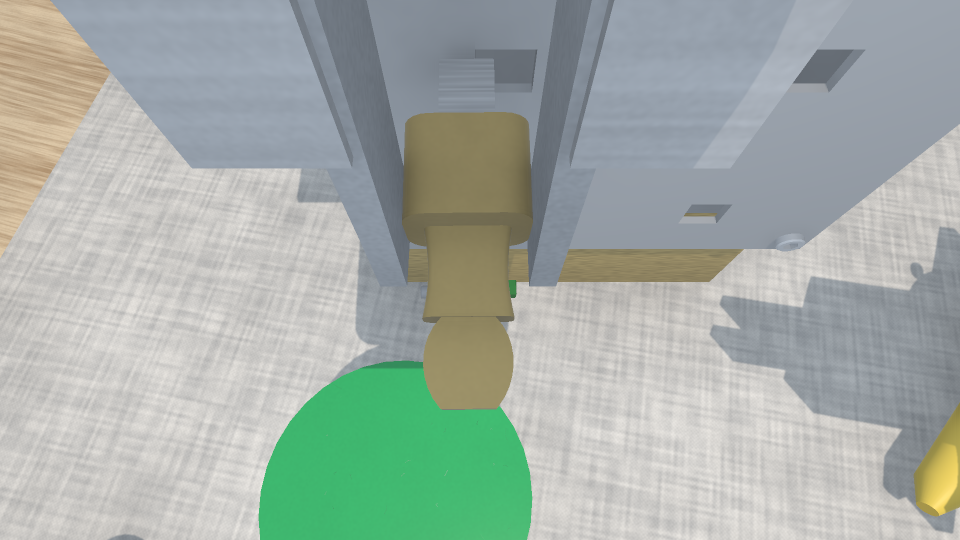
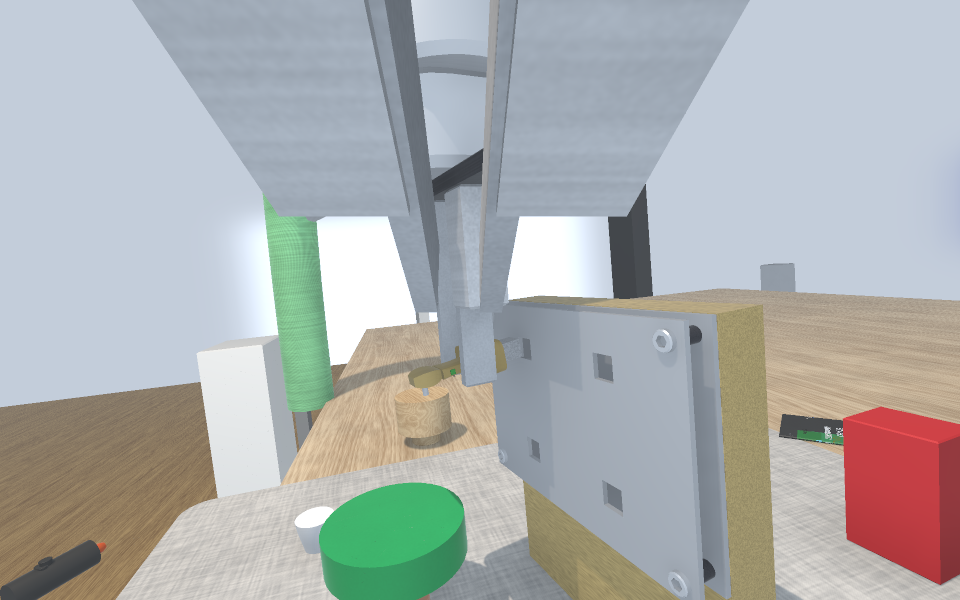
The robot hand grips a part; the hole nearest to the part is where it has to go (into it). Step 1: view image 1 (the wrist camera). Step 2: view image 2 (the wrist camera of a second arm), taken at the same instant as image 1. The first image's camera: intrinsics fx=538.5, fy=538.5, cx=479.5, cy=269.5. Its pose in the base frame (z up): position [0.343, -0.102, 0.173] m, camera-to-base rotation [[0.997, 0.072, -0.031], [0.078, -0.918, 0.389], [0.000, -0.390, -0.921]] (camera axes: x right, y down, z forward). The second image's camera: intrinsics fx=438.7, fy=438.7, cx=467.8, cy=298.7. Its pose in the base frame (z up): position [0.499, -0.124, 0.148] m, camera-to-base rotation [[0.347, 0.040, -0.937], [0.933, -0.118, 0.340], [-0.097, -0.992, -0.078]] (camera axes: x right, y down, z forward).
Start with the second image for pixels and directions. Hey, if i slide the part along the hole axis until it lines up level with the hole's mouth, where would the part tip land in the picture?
[517, 345]
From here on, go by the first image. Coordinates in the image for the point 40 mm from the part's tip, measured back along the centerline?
[468, 355]
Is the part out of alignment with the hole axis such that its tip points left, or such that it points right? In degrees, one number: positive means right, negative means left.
-0.6
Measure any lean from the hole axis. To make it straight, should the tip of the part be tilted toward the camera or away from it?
The tip should be tilted 6.7° away from the camera.
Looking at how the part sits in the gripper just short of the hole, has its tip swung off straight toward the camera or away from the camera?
Its tip has swung 6.7° toward the camera.
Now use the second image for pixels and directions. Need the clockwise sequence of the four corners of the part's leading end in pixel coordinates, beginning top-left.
[509, 336], [519, 338], [522, 356], [512, 353]
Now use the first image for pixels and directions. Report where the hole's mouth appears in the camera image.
[504, 72]
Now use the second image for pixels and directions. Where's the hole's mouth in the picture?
[524, 348]
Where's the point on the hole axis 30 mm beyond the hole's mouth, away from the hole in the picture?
[457, 361]
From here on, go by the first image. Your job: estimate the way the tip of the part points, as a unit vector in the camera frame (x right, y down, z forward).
[-0.01, -0.96, 0.28]
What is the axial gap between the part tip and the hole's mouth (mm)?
1 mm
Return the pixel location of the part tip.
[467, 75]
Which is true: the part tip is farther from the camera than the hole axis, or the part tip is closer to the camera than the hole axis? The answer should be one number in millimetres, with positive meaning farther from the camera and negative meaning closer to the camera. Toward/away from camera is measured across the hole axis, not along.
0
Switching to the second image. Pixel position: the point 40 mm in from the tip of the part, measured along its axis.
[427, 376]
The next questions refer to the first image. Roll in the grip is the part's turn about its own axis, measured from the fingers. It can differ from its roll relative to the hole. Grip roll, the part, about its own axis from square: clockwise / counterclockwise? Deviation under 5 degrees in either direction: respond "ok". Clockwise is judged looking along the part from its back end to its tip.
ok
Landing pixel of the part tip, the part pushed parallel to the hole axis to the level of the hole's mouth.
[467, 70]
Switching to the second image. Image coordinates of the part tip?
[516, 346]
